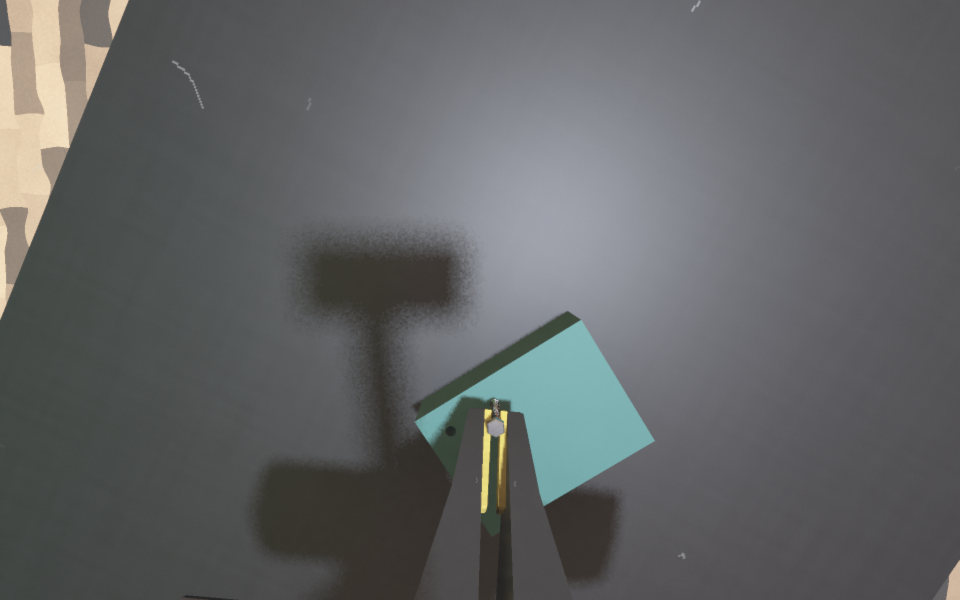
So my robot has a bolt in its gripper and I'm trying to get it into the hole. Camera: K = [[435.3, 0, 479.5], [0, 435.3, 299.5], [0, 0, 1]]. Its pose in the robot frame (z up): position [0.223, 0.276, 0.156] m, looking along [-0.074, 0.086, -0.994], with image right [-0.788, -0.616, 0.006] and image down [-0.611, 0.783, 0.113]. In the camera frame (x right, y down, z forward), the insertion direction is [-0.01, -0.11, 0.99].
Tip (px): (494, 403)
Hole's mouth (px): (450, 431)
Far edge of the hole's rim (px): (450, 436)
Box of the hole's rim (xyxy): [445, 426, 456, 436]
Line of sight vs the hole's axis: 23°
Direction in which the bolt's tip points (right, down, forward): [0.02, -0.13, 0.99]
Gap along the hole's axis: 0.17 cm
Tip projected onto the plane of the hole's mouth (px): (494, 401)
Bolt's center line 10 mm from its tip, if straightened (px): (496, 414)
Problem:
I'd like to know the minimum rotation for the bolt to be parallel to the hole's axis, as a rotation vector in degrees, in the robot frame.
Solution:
[1, -1, 0]
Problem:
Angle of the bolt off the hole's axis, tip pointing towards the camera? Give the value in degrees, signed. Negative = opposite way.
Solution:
1
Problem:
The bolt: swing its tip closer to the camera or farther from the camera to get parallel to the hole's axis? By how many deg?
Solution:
1° farther
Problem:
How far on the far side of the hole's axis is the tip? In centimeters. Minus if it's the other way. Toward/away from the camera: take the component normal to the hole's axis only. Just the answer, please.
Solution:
-1.05
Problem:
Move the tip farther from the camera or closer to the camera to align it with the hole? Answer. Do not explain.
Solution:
Farther
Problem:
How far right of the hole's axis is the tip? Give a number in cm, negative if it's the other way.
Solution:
1.38
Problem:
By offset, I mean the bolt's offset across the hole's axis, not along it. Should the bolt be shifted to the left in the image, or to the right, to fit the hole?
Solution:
It should be shifted to the left.
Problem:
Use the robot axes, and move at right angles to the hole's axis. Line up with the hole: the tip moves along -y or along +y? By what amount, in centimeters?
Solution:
1.66 cm +y
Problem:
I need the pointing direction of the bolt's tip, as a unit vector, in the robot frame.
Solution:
[-0.01, -0.02, -1.00]
